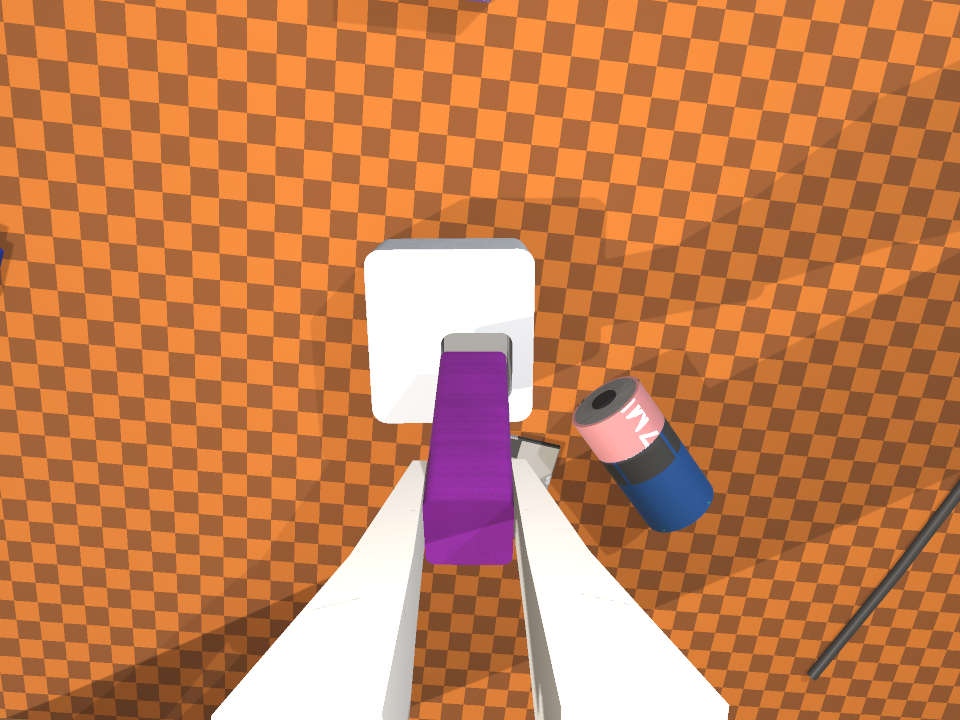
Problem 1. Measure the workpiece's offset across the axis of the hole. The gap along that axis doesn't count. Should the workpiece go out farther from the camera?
No

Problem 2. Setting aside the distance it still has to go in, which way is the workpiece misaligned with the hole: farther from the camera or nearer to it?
Farther

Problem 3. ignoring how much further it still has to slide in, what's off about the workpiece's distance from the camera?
it's too far

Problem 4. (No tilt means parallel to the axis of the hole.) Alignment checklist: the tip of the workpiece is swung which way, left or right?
right

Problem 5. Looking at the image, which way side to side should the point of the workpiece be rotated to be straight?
Left

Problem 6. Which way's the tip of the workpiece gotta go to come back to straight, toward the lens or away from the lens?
Away

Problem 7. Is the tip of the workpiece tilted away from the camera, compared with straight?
No

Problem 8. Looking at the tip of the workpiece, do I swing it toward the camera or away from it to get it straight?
Away

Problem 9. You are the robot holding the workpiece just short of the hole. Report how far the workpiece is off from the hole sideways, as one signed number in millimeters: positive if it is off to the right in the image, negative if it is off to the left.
-1 mm

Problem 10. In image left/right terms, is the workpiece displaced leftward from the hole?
Yes

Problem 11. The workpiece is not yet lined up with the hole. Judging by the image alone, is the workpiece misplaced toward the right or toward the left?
Toward the left
